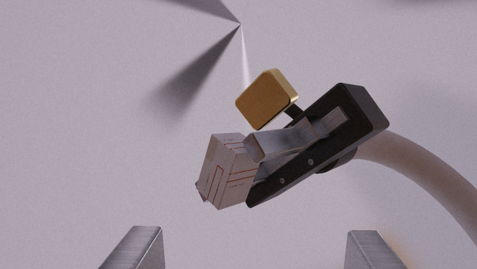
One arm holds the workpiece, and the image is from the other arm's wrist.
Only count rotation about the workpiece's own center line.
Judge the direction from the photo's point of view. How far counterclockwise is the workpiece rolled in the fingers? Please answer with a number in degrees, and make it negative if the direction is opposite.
+30
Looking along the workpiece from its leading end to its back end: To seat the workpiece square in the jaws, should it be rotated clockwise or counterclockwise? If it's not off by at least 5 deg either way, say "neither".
clockwise
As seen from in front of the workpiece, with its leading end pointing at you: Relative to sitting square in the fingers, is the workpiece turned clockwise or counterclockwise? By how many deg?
counterclockwise, 30 deg
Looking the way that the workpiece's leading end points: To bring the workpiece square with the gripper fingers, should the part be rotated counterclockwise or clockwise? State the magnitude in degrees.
counterclockwise, 30 deg
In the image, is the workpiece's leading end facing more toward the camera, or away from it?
toward
